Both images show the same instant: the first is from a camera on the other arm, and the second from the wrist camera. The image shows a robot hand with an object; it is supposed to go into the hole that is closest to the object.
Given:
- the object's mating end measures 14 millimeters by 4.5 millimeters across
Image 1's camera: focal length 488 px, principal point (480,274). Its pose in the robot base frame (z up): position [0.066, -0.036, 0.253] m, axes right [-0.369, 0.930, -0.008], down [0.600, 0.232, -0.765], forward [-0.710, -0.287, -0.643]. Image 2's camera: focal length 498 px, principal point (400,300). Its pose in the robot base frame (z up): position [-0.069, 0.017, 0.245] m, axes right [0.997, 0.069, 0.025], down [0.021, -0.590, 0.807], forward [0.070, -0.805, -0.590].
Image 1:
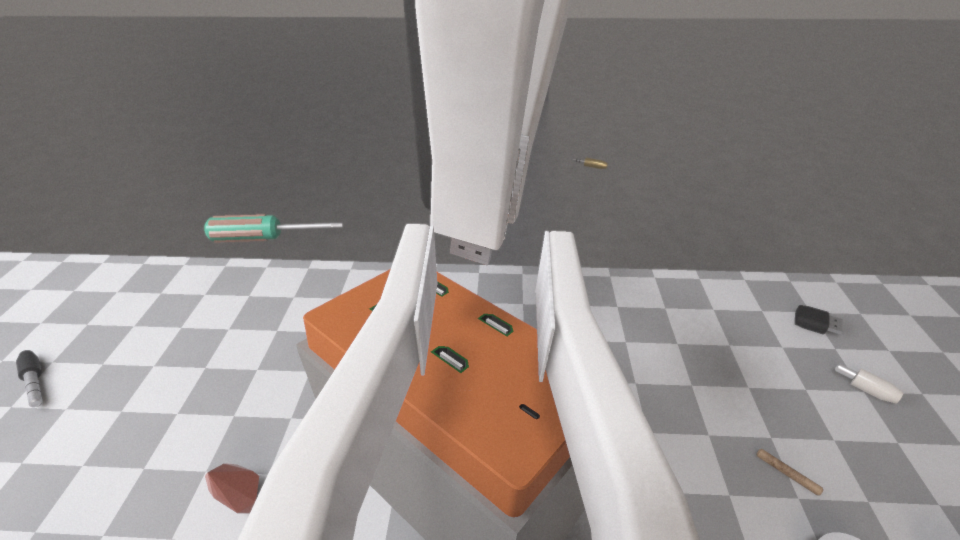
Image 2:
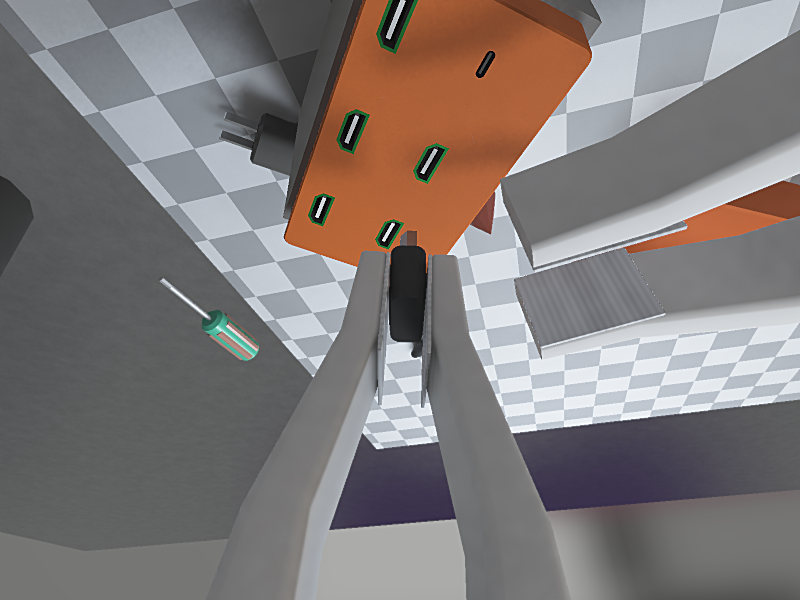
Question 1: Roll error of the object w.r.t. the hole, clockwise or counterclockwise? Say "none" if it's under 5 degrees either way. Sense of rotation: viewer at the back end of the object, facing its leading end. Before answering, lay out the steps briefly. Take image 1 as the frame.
Across its leading end, its midline runs from (452,250) to (489,262)
Matched to the hole, that would run from (456,246) to (485,266)
So it's rolled about 22° counterclockwise
Final answer: Counterclockwise

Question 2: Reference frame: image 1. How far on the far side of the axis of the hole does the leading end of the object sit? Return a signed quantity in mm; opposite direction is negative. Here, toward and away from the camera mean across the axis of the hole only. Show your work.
Image 1: leading end at (470,256), hole at (451,357)
Image 2: leading end at (407,249), hole at (428,162)
Let g be the gap along the axis, d the offset away from image 1's camera, and s the offset to the right in image 1
s ≈ 5.1 mm
In image 1 it looks 35.0 mm out along the axis: 0.71 g + 0.71 d - 0.01 s = 35.0
In image 2 it looks -4.4 mm across the axis (right is positive): -0.95 d - 0.31 s = -4.4
Solving: g = 46.4 mm, d = 3.0 mm
Final answer: +3.0

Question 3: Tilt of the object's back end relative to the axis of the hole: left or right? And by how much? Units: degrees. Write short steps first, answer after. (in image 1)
Leading end at (470,256)
10 mm back along its center line: (474,233)
If it were straight, that would be at (472,231)
The difference has a component of 2.3 px right
At about 2.98 px/mm, that's 2.3 / 2.98 = 0.8 mm
Its back end leans asin(0.8 / 10) = 5° that way, so its leading end points left
Final answer: Right, 5 degrees
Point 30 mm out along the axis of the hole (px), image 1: (453,298)
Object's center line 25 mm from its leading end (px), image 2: (407,313)
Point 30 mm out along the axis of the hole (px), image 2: (425,221)
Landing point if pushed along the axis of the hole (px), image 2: (416,152)
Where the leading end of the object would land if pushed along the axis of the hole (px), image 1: (464,353)
